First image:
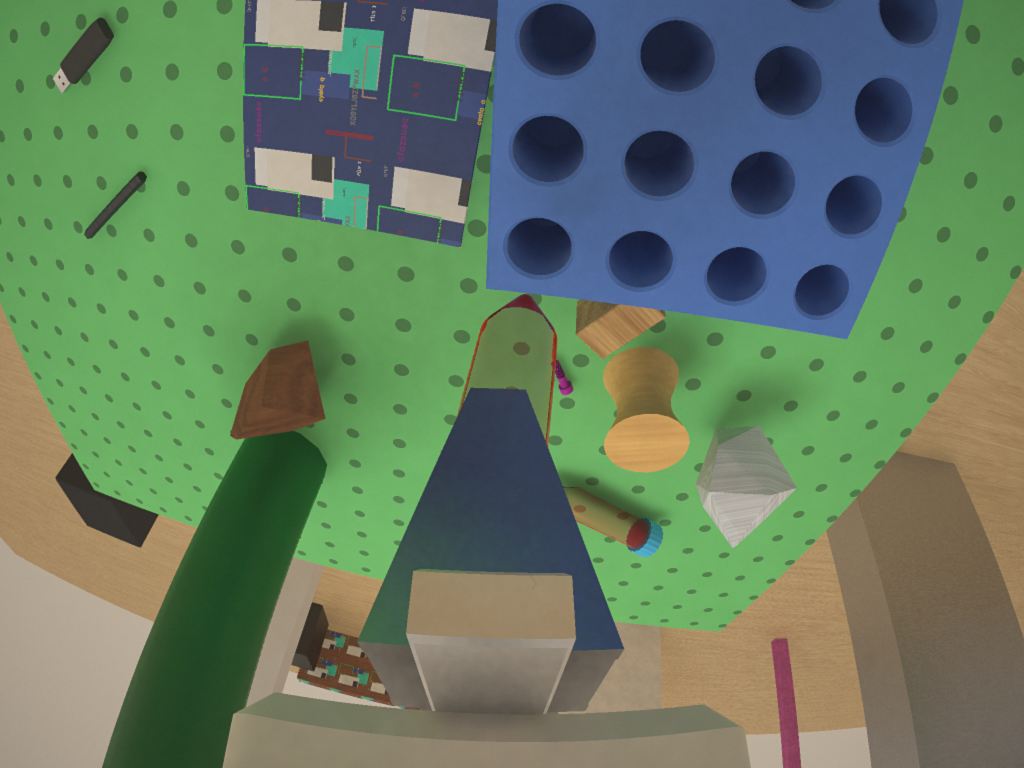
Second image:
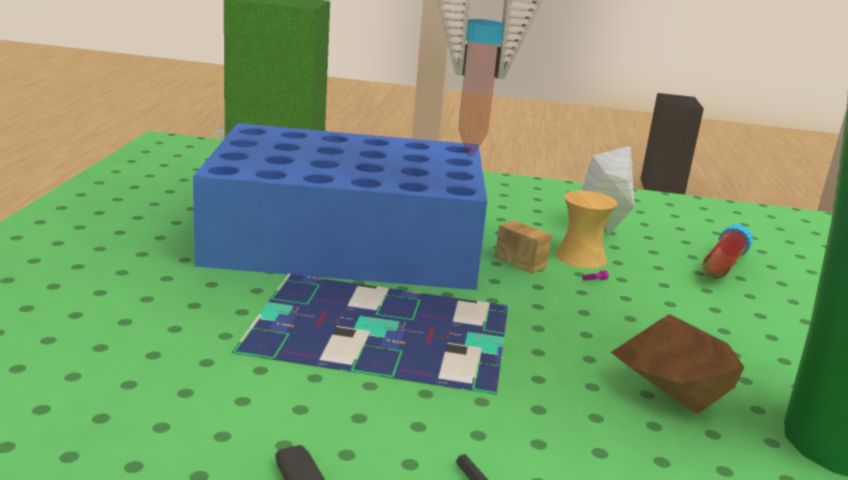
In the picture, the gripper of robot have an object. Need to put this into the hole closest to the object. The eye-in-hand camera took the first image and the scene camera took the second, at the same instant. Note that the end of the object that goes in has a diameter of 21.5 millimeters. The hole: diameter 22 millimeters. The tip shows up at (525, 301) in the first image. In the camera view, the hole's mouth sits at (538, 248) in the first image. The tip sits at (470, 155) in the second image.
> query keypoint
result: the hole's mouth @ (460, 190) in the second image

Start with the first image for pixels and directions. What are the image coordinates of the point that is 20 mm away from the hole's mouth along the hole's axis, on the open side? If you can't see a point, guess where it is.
(534, 278)
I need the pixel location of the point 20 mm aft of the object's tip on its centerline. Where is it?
(517, 341)
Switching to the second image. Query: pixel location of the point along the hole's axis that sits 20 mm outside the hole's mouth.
(463, 164)
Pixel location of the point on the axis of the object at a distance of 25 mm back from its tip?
(474, 121)
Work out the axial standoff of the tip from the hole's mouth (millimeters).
27.4
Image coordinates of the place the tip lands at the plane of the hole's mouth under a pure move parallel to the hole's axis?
(466, 191)
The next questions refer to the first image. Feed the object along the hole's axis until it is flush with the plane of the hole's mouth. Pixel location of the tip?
(532, 258)
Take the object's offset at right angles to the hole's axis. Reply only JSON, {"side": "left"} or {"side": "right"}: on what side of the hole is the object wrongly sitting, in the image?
{"side": "left"}
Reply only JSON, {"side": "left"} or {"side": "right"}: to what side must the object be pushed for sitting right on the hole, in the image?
{"side": "right"}
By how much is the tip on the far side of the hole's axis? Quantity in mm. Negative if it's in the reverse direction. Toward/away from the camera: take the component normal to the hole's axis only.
4.1
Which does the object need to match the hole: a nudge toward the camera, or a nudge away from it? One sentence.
It needs a nudge toward the camera.
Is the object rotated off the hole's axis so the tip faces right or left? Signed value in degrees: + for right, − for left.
0
